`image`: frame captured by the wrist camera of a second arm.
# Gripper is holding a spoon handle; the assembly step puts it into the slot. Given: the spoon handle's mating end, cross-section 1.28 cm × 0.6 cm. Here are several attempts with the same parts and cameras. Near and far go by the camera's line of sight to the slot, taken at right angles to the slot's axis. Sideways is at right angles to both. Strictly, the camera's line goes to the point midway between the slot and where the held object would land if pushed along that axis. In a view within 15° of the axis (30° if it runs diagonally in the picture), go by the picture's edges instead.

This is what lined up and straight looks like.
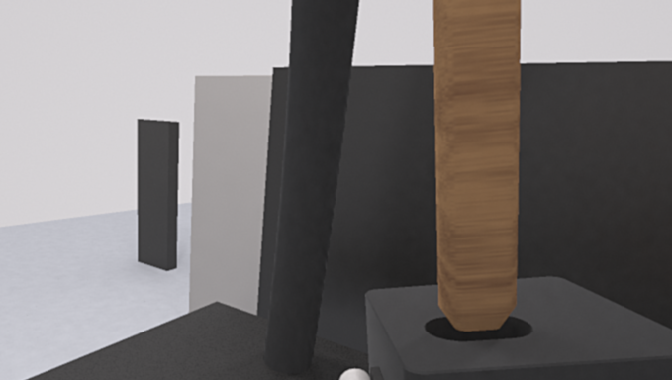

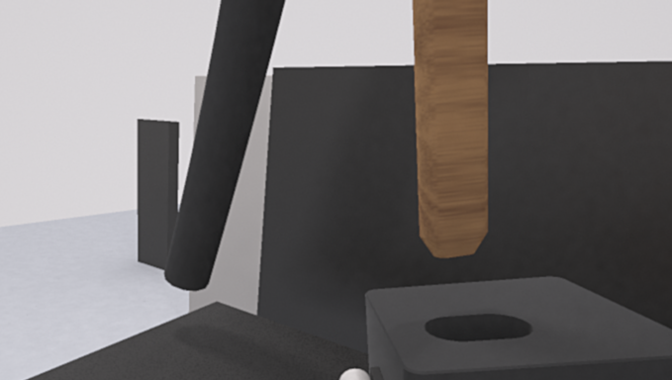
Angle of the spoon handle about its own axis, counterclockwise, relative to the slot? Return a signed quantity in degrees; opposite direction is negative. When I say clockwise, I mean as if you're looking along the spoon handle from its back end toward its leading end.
12
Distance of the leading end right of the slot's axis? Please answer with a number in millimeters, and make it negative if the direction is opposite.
-3.8
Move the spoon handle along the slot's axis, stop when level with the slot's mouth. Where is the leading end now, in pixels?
[454, 311]

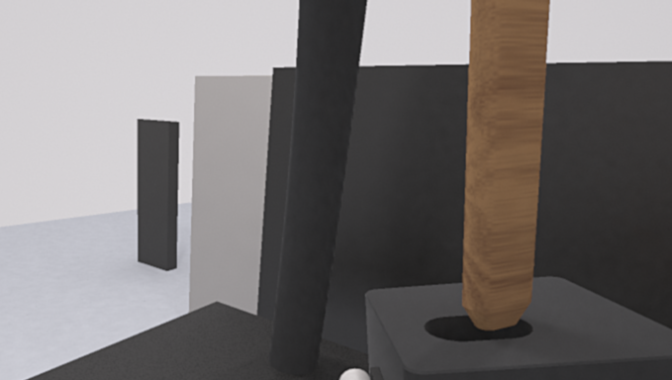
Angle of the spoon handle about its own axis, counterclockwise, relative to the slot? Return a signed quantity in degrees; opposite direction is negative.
21
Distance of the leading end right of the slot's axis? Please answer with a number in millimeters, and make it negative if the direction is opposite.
3.0
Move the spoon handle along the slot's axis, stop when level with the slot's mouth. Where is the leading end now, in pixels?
[495, 325]

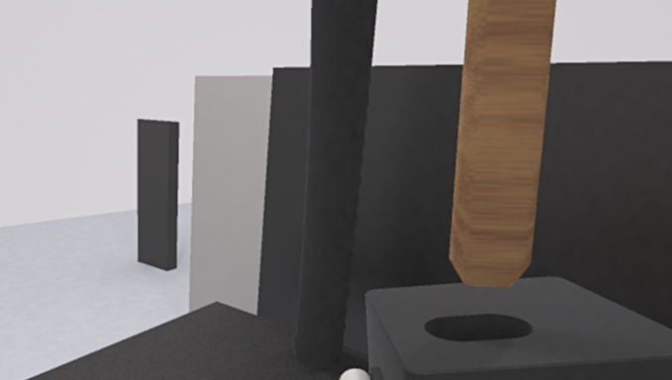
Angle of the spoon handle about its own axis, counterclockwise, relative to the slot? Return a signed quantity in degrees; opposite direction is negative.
-2
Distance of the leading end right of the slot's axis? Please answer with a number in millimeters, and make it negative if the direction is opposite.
1.6
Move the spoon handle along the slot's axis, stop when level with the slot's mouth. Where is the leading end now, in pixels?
[487, 329]

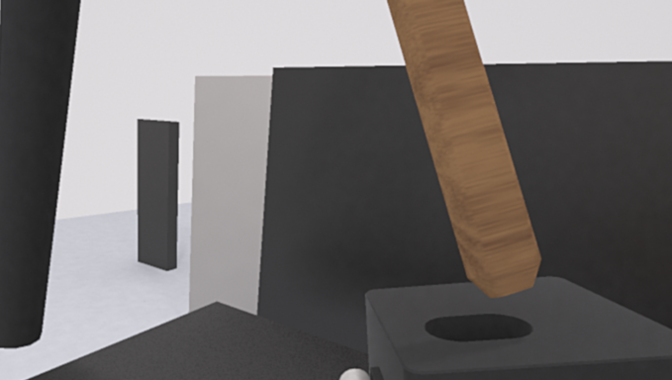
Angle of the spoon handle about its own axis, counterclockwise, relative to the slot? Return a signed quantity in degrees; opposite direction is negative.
13
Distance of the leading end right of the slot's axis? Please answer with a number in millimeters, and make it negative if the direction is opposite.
5.2
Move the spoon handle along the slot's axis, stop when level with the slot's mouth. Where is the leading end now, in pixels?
[510, 328]

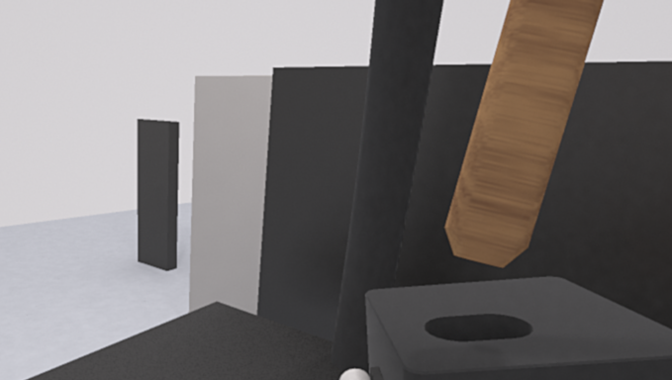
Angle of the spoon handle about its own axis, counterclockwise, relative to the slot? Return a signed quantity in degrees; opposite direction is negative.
-7
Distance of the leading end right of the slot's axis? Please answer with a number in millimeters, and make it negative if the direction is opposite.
0.2
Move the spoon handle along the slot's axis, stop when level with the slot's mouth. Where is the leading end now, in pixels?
[478, 336]

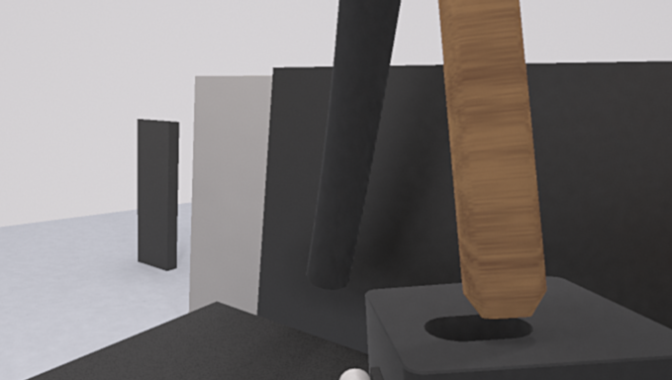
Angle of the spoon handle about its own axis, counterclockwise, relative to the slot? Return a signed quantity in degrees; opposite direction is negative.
-4
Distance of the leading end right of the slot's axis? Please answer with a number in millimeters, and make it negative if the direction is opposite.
4.5
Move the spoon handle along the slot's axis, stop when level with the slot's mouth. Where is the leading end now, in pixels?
[506, 334]

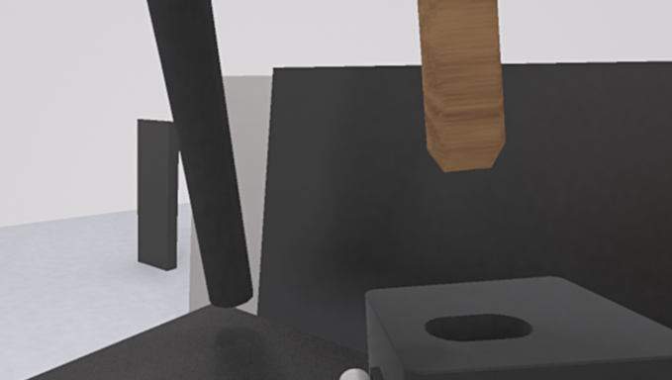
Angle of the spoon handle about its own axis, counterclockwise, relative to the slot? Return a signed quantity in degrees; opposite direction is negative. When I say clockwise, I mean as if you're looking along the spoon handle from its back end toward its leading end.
3
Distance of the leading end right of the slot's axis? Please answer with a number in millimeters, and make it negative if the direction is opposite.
-1.4
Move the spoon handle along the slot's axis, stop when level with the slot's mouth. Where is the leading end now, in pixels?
[468, 320]
